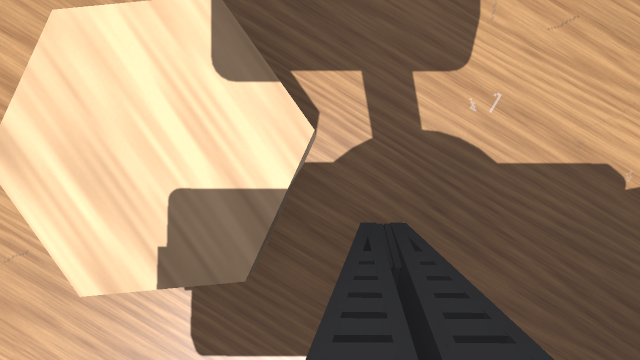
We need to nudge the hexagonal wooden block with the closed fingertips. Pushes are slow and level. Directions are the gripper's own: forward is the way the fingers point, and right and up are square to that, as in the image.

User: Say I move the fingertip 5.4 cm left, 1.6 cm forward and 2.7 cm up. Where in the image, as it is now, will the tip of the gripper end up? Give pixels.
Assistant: (195, 131)

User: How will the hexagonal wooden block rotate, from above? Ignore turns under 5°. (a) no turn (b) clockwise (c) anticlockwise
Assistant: c
